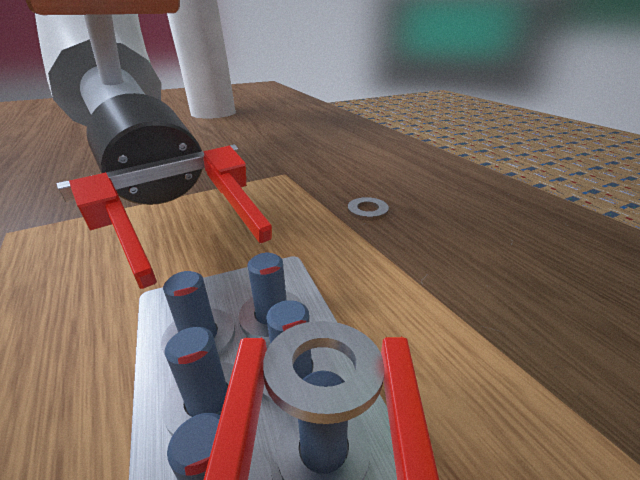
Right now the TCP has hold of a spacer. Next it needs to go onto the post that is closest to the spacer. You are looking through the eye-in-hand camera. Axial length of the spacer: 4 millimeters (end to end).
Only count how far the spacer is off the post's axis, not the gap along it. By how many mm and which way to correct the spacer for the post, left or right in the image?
0.6 mm left

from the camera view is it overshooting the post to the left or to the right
to the right

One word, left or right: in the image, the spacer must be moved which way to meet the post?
left

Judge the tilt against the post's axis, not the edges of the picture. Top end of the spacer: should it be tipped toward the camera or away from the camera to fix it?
toward

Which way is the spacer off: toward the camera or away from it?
Toward the camera, 1.8 mm.

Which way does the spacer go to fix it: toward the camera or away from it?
Away from the camera, 1.8 mm.

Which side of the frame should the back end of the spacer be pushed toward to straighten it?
Left

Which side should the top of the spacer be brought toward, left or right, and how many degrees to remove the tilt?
Left, 4°
